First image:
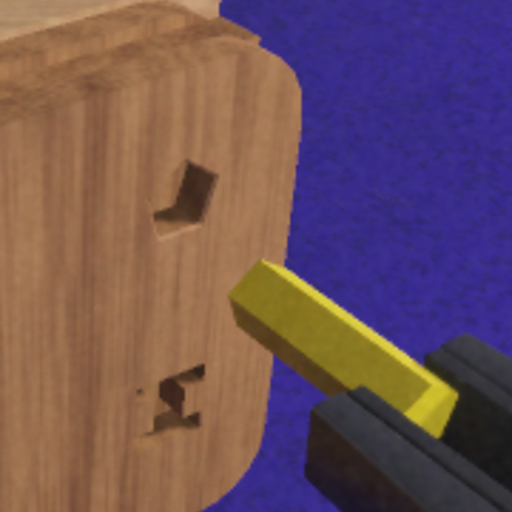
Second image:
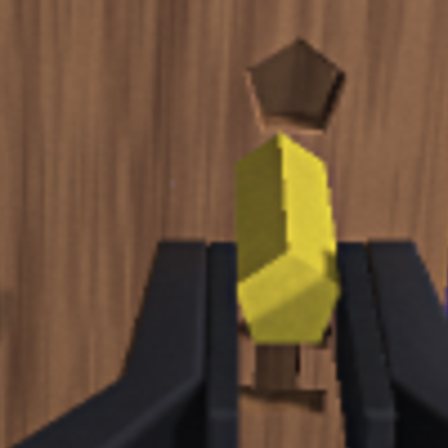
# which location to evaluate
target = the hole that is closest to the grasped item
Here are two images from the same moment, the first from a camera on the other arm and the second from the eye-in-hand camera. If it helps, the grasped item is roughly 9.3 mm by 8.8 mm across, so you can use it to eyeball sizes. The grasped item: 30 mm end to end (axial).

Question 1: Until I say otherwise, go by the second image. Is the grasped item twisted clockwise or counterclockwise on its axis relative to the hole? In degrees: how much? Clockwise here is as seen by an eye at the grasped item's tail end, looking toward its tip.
counterclockwise, 2.7 deg

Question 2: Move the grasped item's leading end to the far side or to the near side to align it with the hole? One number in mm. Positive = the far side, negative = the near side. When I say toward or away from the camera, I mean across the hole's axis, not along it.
-3

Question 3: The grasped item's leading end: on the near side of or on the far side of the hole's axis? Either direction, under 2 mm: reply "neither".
far side

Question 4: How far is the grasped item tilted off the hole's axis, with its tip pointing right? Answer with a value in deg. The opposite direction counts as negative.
+0.4

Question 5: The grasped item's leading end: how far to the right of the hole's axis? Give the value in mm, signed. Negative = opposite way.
-3

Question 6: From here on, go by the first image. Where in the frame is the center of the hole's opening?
[182, 200]

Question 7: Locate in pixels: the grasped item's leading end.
[256, 292]

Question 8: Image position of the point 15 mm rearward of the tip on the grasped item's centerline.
[337, 352]

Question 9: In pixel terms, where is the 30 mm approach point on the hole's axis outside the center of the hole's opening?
[335, 306]

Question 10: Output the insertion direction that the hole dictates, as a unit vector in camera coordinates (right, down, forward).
[-0.50, -0.54, 0.67]

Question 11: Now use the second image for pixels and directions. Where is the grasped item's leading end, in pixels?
[279, 176]

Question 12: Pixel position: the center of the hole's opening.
[295, 90]

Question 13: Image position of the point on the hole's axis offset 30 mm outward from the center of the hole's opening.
[308, 187]

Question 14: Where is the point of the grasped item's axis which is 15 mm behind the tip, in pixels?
[283, 235]

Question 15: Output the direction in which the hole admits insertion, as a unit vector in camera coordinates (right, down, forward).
[0.00, -0.41, 0.91]

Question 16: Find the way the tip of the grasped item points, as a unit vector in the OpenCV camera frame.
[0.01, -0.42, 0.91]

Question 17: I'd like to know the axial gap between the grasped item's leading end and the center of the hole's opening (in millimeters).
19 mm

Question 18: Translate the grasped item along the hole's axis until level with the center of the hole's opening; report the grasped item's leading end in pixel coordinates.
[274, 118]

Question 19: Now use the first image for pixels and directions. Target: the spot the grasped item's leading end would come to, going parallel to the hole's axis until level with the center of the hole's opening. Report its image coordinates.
[167, 227]

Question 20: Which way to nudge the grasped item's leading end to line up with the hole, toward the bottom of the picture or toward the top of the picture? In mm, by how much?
up, 4 mm
